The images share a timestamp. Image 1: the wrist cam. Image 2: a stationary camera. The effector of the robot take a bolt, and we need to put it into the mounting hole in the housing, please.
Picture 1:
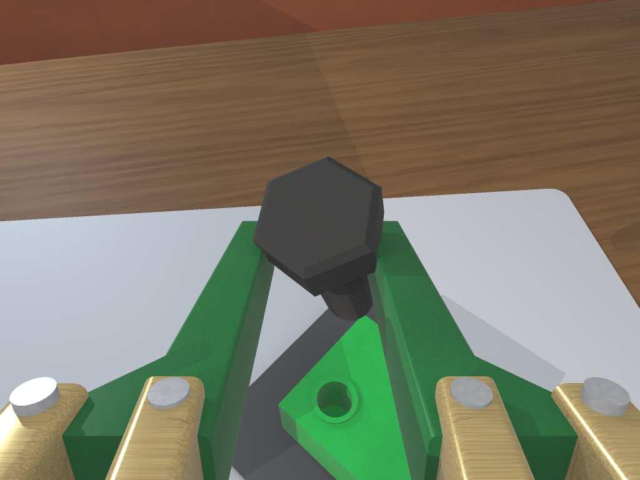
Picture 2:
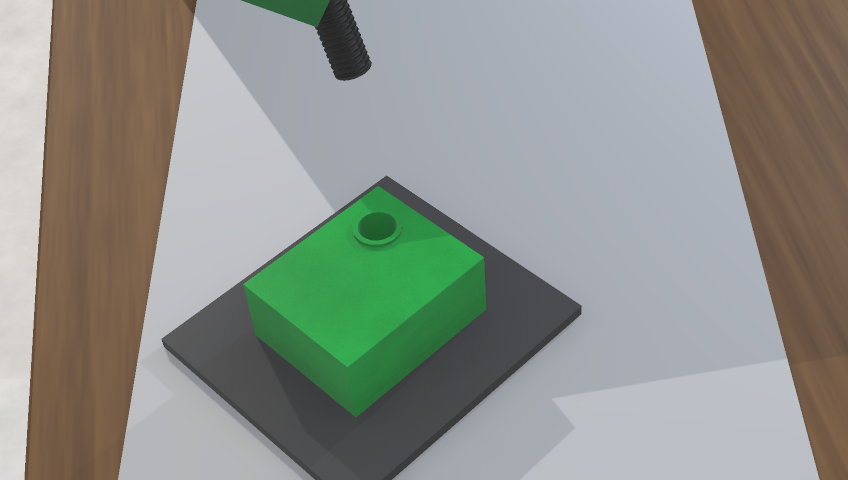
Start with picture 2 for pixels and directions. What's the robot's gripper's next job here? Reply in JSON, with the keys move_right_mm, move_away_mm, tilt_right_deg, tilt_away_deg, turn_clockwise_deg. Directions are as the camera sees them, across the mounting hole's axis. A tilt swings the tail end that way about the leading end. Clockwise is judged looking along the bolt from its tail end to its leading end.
{"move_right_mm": 1.6, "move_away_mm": 2.4, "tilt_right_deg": 13, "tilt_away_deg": -13, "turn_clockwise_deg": 0}
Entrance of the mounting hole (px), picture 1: (334, 398)
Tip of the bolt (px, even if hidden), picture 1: (350, 297)
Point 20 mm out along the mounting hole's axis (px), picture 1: (335, 382)
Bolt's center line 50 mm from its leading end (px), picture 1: (323, 231)
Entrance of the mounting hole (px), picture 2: (377, 226)
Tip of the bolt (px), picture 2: (353, 70)
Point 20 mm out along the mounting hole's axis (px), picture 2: (373, 194)
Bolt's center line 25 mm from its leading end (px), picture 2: (331, 15)
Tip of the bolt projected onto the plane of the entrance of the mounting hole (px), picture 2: (374, 230)
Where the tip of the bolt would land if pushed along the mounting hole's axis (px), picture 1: (340, 401)

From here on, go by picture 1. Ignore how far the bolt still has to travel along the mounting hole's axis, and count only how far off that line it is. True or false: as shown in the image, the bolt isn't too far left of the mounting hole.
True

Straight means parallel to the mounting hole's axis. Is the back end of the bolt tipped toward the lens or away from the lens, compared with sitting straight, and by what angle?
Toward the lens, 16.3°

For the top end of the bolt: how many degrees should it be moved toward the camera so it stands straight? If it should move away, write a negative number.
-16.3°
